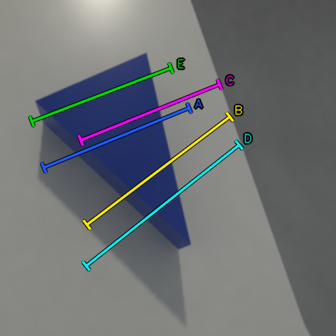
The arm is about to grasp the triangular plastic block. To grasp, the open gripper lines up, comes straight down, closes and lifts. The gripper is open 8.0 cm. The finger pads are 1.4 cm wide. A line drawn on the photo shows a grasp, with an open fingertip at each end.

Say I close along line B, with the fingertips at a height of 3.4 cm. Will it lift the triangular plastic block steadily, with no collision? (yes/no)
no
